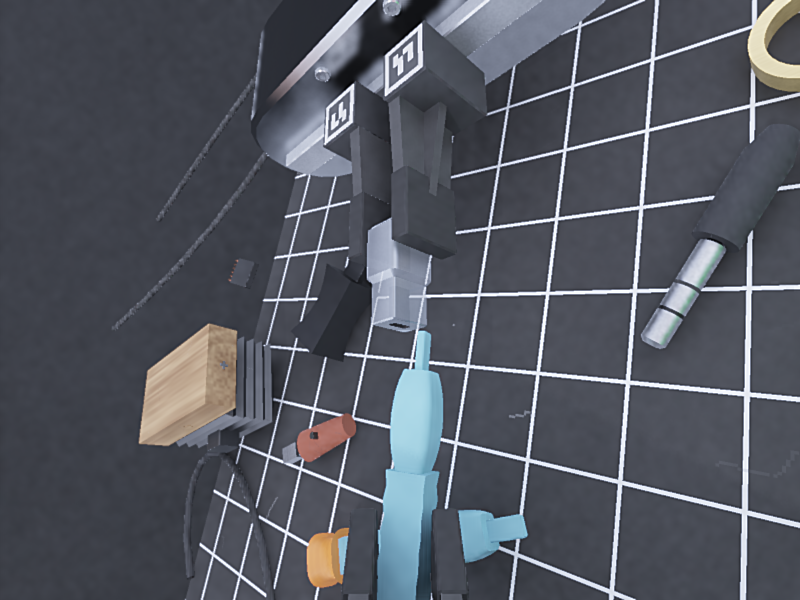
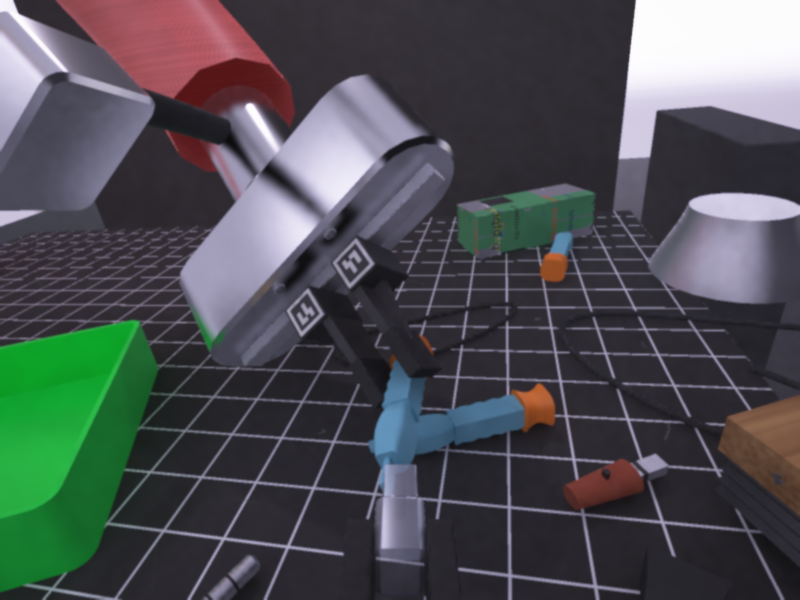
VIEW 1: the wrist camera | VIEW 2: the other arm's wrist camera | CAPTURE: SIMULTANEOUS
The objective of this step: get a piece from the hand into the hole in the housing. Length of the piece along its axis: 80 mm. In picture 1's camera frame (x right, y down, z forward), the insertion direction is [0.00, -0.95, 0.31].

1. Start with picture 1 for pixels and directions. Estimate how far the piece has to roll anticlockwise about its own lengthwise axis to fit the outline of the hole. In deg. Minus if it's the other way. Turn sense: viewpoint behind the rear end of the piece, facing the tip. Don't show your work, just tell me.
24

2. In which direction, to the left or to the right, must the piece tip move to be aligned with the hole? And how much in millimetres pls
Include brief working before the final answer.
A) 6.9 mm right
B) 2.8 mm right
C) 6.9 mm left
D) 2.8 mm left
Tip at (424, 332), hole at (399, 325)
Gap along the axis ≈ 1.8 mm
Pushed straight in, it lands at (424, 326)
Its miss has a component of 25.1 px to the right
Scale that way ≈ 3.62 px/mm
Offset = 25.1 / 3.62 = 6.9 mm
So: C

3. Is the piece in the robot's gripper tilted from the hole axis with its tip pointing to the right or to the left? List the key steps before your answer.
Tip at (424, 332)
50 mm back along its center line: (408, 529)
If it were straight, that would be at (428, 533)
The difference has a component of 19.9 px to the left
At about 4.06 px/mm, that's 19.9 / 4.06 = 4.9 mm
Its rear end leans asin(4.9 / 50) = 6° that way, so its tip points to the right
So: Right

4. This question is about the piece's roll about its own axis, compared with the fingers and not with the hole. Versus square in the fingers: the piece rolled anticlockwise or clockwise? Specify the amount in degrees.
22° anticlockwise

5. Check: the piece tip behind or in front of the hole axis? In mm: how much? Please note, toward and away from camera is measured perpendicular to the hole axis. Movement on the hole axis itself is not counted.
0.8 mm behind

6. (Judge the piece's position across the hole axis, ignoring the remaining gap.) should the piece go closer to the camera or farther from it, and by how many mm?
closer to the camera, 0.8 mm

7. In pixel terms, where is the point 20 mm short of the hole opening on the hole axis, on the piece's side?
(399, 399)

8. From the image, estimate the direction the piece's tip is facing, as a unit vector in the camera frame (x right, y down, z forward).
[0.09, -0.97, 0.23]

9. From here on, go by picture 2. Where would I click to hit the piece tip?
(385, 489)

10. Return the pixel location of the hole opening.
(399, 480)

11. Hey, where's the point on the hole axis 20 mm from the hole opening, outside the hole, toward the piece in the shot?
(399, 434)

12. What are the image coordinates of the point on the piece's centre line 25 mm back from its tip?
(396, 433)

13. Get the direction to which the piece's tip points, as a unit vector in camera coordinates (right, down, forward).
[-0.13, 0.41, -0.90]

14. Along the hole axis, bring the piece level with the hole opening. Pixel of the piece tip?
(385, 494)

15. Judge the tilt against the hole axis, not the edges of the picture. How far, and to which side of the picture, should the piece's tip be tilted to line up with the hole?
7° to the right
